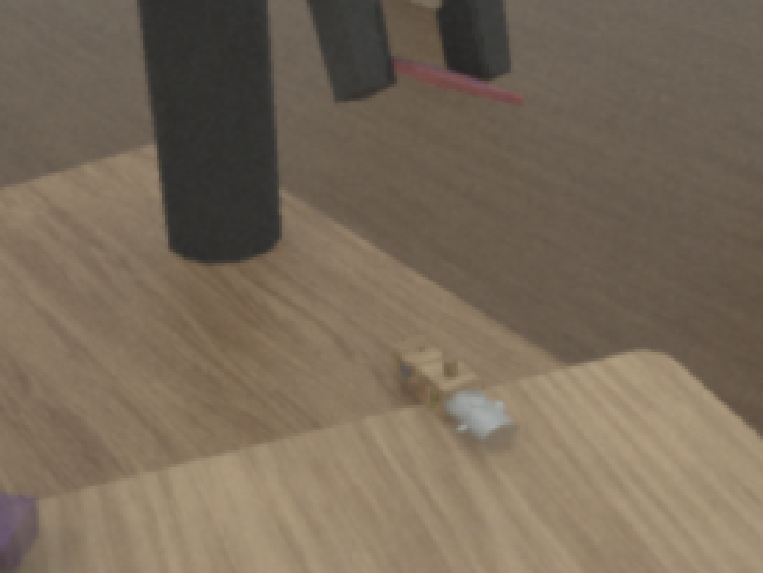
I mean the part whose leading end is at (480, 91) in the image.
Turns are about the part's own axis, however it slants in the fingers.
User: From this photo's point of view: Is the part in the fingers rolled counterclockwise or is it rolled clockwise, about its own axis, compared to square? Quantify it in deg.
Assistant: 16° clockwise
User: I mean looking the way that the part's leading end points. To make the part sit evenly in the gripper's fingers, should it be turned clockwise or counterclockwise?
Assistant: clockwise
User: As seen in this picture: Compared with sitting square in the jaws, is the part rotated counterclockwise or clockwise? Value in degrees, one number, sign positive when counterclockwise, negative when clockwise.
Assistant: -16
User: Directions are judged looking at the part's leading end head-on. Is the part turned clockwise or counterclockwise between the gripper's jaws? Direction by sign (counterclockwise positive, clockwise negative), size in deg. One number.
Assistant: -16
